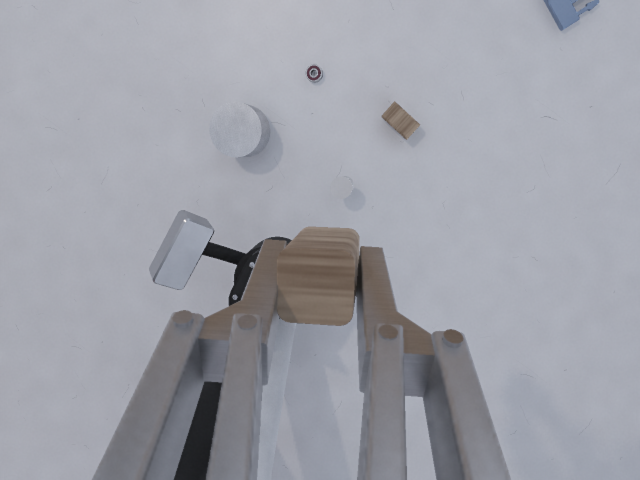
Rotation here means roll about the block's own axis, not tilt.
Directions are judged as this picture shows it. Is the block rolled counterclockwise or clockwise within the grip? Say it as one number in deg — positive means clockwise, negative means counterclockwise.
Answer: -3
